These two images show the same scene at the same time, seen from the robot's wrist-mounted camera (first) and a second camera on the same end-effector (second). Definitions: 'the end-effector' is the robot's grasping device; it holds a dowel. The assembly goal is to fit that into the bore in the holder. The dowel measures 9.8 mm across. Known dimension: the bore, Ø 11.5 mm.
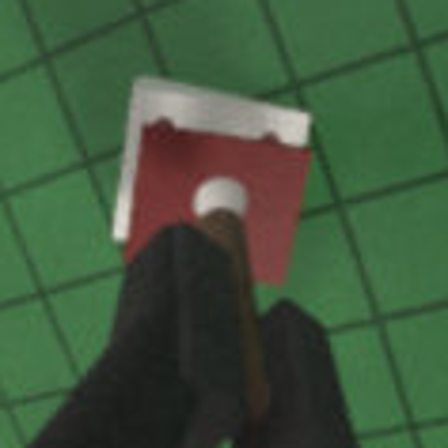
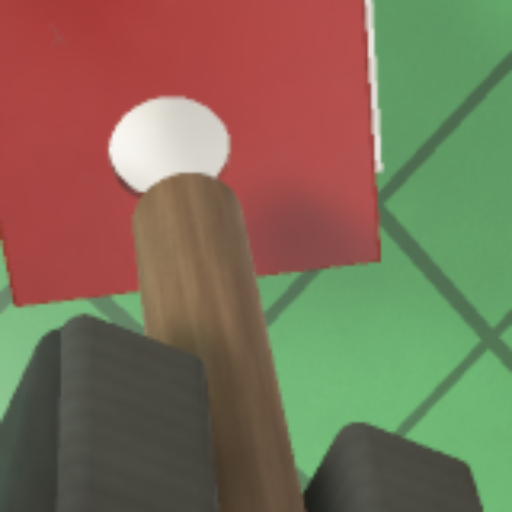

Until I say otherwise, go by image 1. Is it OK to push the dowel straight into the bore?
Not yet. Swing the dowel's tail end 2° right, pivoting on its tip. Move the dowel 1 mm right. Then guide it straight in.
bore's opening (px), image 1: [221, 203]
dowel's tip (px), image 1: [220, 230]
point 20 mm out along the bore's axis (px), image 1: [228, 236]
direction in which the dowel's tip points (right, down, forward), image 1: [0.01, -0.46, 0.89]
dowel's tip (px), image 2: [187, 222]
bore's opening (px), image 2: [169, 152]
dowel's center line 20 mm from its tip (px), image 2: [207, 342]
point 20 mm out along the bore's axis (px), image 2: [178, 262]
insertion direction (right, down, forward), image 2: [-0.02, -0.62, 0.79]
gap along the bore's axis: 15 mm
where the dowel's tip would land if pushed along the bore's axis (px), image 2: [180, 143]
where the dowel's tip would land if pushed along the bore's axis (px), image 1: [215, 206]
